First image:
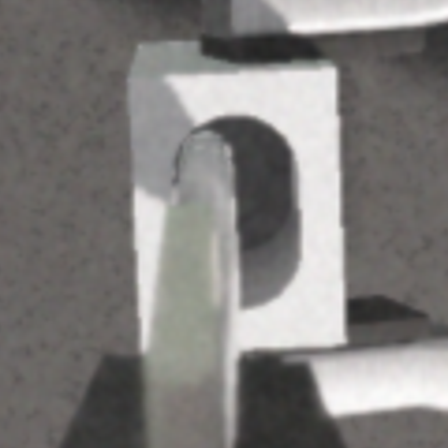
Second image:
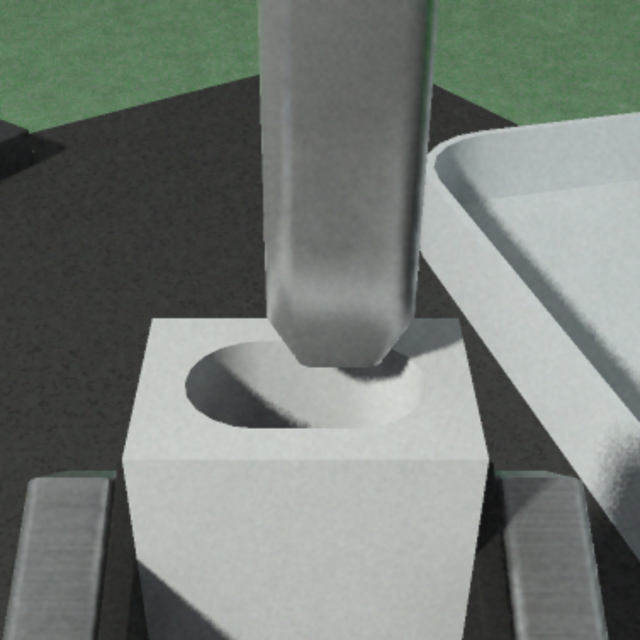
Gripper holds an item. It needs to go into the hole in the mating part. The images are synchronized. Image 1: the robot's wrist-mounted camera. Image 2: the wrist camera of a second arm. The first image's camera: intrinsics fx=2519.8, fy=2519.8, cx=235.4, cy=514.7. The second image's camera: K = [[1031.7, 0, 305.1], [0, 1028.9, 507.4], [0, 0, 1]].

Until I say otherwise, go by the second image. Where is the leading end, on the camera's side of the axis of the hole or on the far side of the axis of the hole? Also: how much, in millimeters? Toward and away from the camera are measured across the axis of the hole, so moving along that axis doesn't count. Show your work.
Leading end at (339, 357), hole at (305, 382)
Gap along the axis ≈ 0.6 mm
Pushed straight in, it lands at (339, 363)
Its miss has a component of 19.2 px away from the camera
Scale that way ≈ 6.98 px/mm
Offset = 19.2 / 6.98 = 2.8 mm
Answer: Far side, 2.8 mm
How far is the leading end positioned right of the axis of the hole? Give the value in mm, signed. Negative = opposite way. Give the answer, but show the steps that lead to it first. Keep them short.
Leading end at (339, 357), hole at (305, 382)
Gap along the axis ≈ 0.6 mm
Pushed straight in, it lands at (339, 363)
Its miss has a component of 33.5 px right
Scale that way ≈ 12.52 px/mm
Offset = 33.5 / 12.52 = 2.7 mm
Answer: 2.7
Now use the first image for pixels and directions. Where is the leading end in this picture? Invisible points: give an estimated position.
(208, 186)
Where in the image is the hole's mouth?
(237, 213)
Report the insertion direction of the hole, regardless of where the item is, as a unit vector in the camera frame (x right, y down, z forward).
[-0.01, -0.27, 0.96]
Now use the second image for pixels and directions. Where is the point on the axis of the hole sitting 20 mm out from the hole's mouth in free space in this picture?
(305, 131)
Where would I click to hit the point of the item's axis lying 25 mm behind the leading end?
(347, 29)
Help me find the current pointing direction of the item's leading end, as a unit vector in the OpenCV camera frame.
[0.00, 0.75, 0.66]
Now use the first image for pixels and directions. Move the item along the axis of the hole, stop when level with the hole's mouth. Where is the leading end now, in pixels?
(208, 186)
